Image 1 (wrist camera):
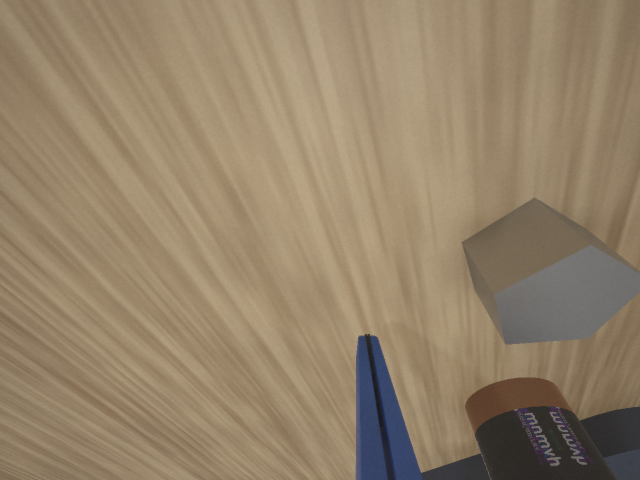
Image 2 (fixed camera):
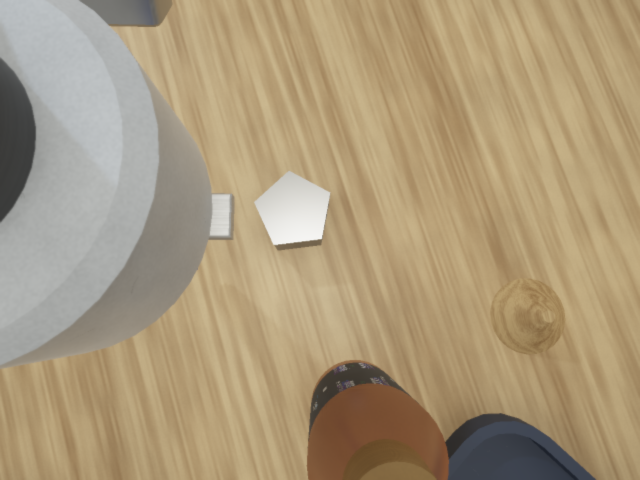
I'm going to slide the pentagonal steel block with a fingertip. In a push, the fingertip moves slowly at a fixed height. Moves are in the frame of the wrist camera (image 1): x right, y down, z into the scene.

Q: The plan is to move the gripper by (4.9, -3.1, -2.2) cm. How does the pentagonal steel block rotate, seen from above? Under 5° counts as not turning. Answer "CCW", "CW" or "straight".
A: CW

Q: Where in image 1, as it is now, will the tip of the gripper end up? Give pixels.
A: (540, 265)

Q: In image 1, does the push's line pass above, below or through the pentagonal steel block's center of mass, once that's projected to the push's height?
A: Above it

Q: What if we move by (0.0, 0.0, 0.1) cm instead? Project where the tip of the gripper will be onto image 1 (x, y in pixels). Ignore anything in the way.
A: (365, 341)
